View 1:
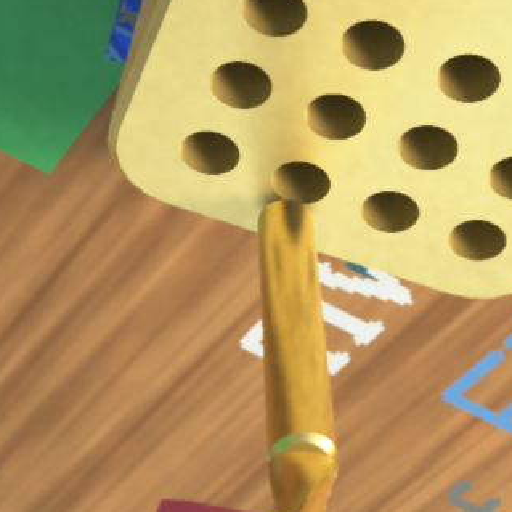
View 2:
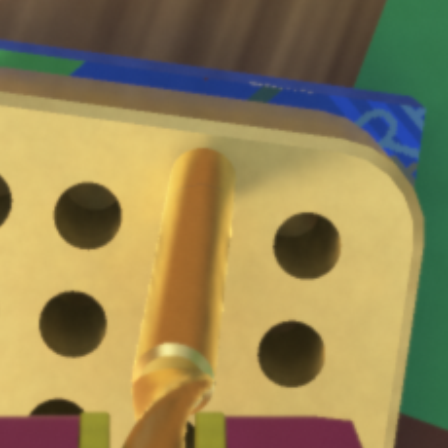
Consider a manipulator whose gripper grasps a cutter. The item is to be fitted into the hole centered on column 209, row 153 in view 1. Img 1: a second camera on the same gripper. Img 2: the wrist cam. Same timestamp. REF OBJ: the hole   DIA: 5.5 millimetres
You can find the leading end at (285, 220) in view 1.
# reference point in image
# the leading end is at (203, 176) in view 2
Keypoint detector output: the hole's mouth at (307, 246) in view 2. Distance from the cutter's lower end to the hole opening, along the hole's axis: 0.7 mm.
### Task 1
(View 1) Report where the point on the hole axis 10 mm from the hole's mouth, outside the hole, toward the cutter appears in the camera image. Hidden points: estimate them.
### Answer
(195, 230)

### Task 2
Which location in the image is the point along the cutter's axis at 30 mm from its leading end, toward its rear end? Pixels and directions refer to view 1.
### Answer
(300, 427)

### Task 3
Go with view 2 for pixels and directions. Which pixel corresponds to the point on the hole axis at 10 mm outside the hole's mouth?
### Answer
(317, 271)

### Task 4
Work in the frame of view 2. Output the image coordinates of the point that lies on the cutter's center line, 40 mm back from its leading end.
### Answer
(165, 431)

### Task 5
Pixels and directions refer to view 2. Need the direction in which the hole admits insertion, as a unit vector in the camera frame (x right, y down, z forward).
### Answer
[0.00, -0.06, 1.00]

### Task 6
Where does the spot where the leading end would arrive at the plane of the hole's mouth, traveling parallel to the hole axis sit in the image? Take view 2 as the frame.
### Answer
(203, 174)

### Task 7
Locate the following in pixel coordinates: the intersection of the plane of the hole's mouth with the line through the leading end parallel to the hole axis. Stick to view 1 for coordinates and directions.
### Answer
(286, 215)

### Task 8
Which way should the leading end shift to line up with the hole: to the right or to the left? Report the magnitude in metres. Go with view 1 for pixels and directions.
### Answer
Left, 0.008 m

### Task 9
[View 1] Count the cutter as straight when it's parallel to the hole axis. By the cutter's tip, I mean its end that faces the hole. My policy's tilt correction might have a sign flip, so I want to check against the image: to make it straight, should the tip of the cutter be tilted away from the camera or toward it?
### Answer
The tip should be tilted toward the camera.

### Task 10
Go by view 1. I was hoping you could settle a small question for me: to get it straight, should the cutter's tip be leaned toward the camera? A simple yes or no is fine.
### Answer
Yes

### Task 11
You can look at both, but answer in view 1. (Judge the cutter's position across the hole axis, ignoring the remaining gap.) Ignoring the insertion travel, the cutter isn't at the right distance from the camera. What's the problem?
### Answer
It's too far from the camera.

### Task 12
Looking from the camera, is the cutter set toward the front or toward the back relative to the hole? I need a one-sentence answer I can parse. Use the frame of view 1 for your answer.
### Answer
It is set toward the back.

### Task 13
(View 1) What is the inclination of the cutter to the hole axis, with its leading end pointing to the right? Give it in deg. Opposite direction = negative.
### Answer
-6

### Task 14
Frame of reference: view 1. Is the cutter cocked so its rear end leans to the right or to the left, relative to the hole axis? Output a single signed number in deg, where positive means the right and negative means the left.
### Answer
+6
